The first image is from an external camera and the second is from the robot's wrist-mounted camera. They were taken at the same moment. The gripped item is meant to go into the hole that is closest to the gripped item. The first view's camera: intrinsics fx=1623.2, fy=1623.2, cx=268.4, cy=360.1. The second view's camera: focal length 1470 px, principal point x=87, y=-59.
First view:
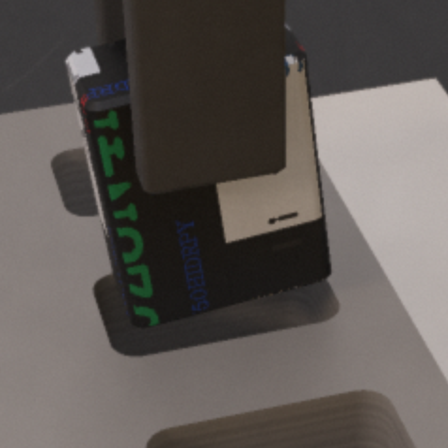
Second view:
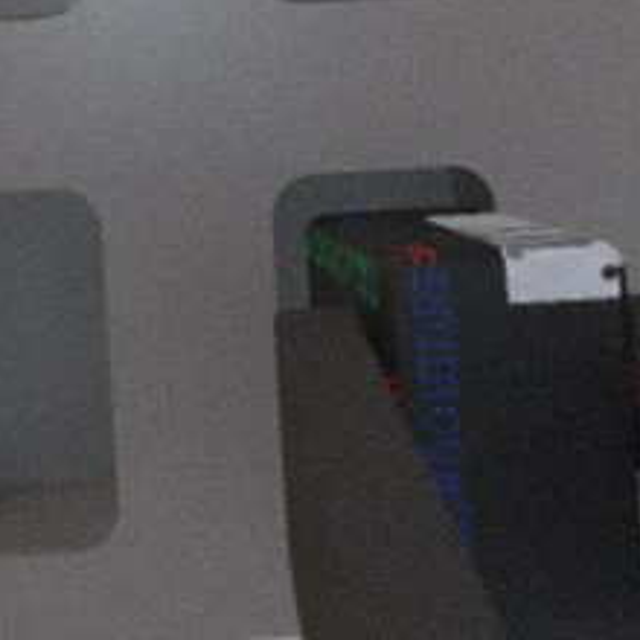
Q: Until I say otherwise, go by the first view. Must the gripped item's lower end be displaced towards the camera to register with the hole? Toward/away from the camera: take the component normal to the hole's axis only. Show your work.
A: The first view: leading end at x=221, y=276, hole at x=215, y=297
The second view: leading end at x=407, y=375, hole at x=392, y=353
Let g be the gap along the axis, d the offset away from the first view's camera, and s the offset to the right in the first view
s ≈ 1.1 mm
In the first view it looks 3.2 mm out along the axis: 0.8 g + 0.6 d = 3.2
In the second view it looks -0.1 mm across the axis (right is positive): 0.73 d - 0.68 s = -0.1
Solving: g = 3.3 mm, d = 0.9 mm
Answer: Yes
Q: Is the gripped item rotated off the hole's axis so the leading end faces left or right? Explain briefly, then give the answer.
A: Leading end at x=221, y=276
10 mm back along its center line: x=212, y=221
If it were straight, that would be at x=218, y=221
The difference has a component of 6.6 px left
At about 6.75 px/mm, that's 6.6 / 6.75 = 1.0 mm
Its rear end leans asin(1.0 / 10) = 6° that way, so its leading end points right
Answer: Right
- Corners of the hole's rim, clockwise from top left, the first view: x=87, y=277, x=305, y=238, x=347, y=317, x=115, y=361
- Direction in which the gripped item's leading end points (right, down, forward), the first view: [0.12, 0.77, 0.62]
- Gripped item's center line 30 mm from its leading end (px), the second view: x=491, y=449
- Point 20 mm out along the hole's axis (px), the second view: x=435, y=416
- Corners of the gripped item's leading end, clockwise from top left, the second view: x=312, y=222, x=476, y=212, x=504, y=532, x=336, y=542
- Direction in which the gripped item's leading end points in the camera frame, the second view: [0.01, 0.11, 0.99]
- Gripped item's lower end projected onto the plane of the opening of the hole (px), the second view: x=401, y=366
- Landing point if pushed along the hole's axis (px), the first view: x=222, y=293
